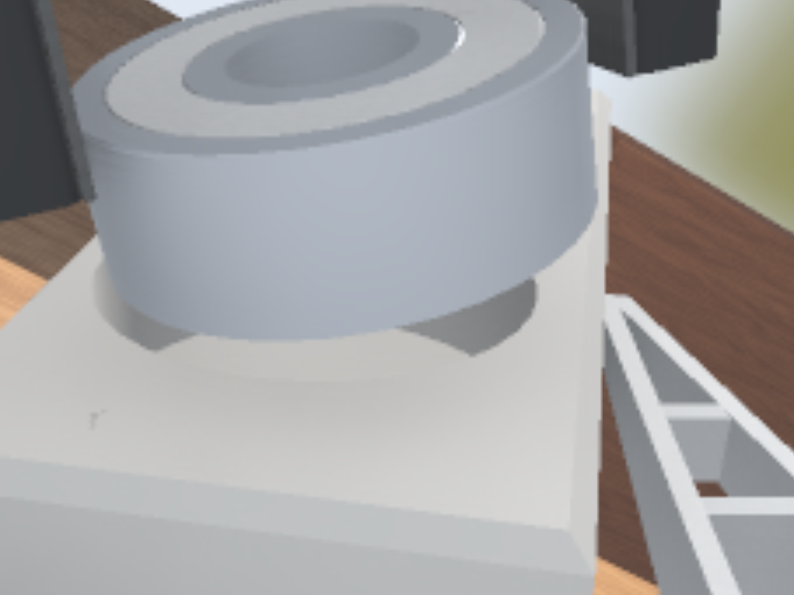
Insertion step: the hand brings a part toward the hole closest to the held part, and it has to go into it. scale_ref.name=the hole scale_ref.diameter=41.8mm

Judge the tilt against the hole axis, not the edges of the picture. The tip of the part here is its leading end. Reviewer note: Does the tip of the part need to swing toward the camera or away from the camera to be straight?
The tip needs to swing 4° toward the camera.
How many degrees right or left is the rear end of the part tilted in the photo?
10° left.
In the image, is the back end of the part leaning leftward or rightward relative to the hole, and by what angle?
Leftward, 10°
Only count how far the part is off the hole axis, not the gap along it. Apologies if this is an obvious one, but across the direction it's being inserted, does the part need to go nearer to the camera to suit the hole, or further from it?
further
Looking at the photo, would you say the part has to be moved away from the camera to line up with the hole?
Yes
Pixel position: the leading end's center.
[349, 213]
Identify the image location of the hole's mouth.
[315, 277]
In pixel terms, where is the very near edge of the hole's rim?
[310, 381]
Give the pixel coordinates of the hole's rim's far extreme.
[318, 201]
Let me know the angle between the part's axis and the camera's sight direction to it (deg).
66°
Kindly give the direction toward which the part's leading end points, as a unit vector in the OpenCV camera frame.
[0.16, 0.87, 0.47]
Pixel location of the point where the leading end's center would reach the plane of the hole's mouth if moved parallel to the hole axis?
[346, 320]
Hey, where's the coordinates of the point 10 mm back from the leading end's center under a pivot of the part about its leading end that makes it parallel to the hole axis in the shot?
[352, 98]
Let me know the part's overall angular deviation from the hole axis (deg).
11°
